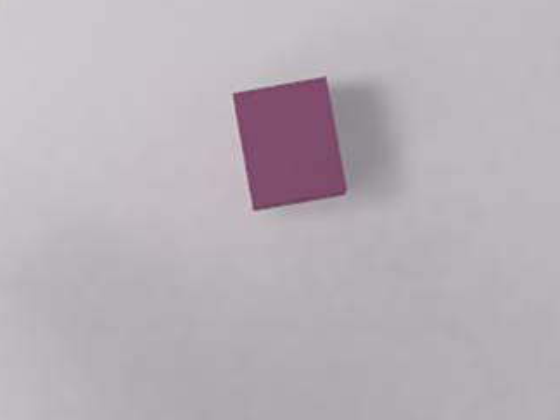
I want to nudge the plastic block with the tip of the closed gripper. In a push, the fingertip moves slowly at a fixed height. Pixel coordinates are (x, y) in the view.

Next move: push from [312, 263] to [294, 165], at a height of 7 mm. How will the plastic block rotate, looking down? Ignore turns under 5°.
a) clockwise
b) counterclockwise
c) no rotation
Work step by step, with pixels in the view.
In the view, it goes mostly up.
The center of mass is at [289, 144].
The push's line passes through the center of mass.
Pushing up, through the center of mass, slides it with almost no turn.
Answer: c
